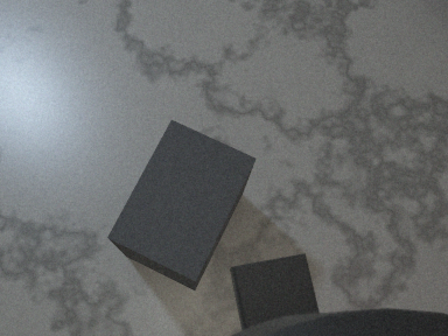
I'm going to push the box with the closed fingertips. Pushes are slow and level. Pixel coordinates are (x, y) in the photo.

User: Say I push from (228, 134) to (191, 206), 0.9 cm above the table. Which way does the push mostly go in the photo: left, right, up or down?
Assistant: down

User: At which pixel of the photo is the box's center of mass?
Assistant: (184, 213)

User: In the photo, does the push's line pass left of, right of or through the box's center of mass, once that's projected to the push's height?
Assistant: Through it

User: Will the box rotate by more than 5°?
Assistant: No.
